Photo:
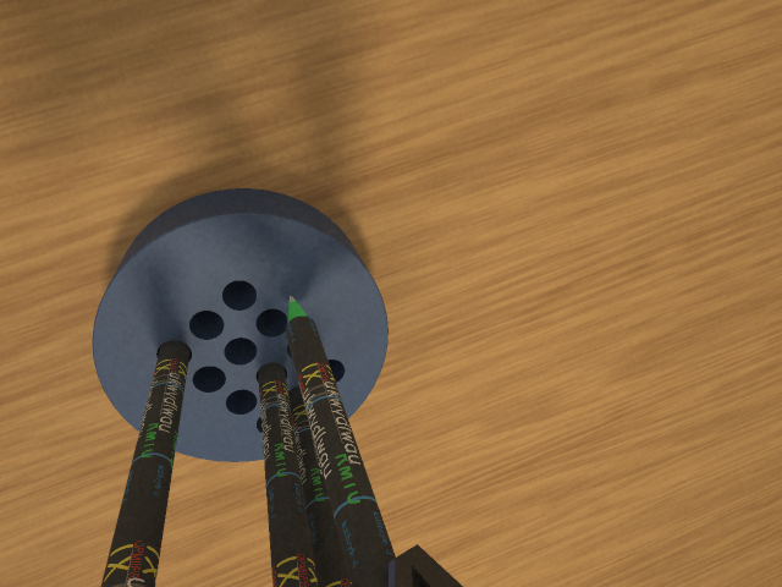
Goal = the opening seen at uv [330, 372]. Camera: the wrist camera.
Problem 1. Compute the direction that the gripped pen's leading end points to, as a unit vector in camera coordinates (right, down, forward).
[-0.32, -0.54, 0.78]
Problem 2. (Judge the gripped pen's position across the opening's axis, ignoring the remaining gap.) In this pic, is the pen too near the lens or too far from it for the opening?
Too near
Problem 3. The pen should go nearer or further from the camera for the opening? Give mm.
Further, 32.5 mm.
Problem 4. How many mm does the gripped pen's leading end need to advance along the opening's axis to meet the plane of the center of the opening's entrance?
0.2 mm
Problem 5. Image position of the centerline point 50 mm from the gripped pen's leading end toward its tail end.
x=324, y=406
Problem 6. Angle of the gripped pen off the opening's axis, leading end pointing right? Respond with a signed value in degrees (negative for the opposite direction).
-2
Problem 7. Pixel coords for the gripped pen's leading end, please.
x=290, y=296
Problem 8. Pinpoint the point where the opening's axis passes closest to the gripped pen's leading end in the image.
x=330, y=372
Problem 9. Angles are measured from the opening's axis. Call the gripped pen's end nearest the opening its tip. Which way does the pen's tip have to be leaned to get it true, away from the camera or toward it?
Away
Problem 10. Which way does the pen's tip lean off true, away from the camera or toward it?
Toward
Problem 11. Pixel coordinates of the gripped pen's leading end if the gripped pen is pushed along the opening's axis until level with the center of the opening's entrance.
x=290, y=296
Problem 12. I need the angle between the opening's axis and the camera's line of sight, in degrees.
34°
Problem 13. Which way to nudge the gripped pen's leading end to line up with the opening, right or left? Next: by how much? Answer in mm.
right, 6.3 mm
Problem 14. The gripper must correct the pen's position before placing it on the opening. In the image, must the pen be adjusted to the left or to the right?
To the right
